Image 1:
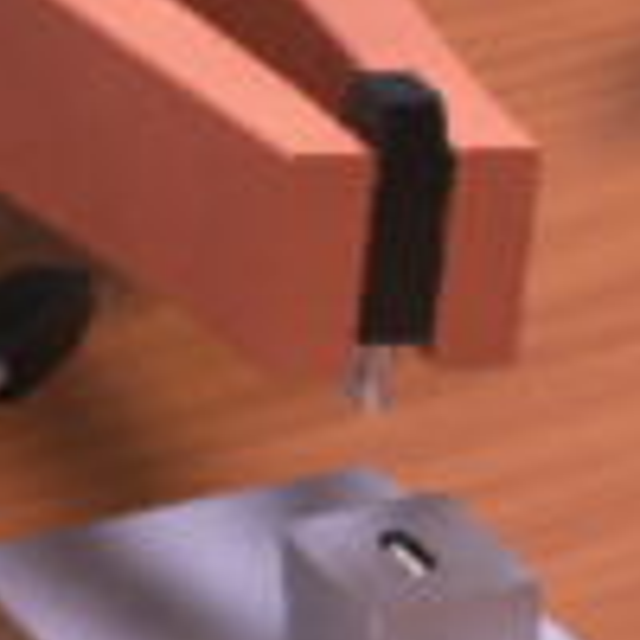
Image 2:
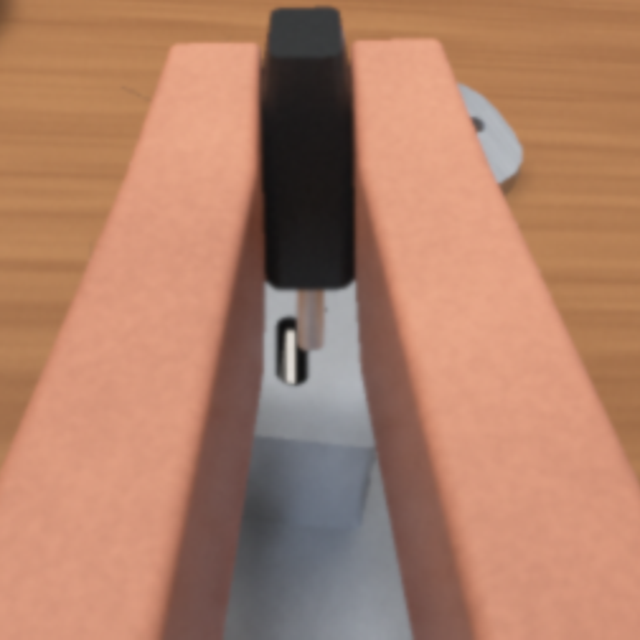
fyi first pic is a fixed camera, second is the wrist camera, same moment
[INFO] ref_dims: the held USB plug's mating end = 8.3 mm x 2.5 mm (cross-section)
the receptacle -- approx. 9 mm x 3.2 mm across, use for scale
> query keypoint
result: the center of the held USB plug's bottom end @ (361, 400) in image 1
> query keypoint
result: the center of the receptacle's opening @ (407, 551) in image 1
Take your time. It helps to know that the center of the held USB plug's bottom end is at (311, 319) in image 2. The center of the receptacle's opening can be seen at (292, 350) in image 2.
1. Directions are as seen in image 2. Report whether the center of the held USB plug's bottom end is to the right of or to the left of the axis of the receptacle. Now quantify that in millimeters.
Right, 1.2 mm
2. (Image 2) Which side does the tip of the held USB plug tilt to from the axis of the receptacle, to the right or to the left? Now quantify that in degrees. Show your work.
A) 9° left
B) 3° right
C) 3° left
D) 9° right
Tip at (311, 319)
20 mm back along its center line: (307, 123)
If it were straight, that would be at (345, 129)
The difference has a component of 38.8 px to the left
At about 12.01 px/mm, that's 38.8 / 12.01 = 3.2 mm
Its tail end leans asin(3.2 / 20) = 9° that way, so its tip points to the right
Final answer: D
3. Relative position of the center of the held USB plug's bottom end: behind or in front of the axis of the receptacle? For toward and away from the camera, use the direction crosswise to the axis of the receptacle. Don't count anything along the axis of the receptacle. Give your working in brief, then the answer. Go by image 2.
Image 2: tip at (311, 319), receptacle at (292, 350)
Image 1: tip at (361, 400), receptacle at (407, 551)
Let g be the gap along the axis, d the offset away from image 2's camera, and s the offset to the right in image 2
s ≈ 1.2 mm
In image 2 it looks 2.7 mm out along the axis: 0.74 g + 0.67 d = 2.7
In image 1 it looks 13.3 mm out along the axis: 0.91 g - 0.4 d - 0.1 s = 13.3
Solving: g = 11.1 mm, d = -8.3 mm
Final answer: In front
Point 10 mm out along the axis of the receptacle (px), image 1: (402, 445)
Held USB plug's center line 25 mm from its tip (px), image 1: (394, 127)
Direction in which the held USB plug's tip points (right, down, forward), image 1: [-0.11, 0.91, 0.40]
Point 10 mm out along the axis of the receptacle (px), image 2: (306, 265)
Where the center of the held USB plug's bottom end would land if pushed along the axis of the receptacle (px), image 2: (293, 417)
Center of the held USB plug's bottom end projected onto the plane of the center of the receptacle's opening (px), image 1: (368, 517)
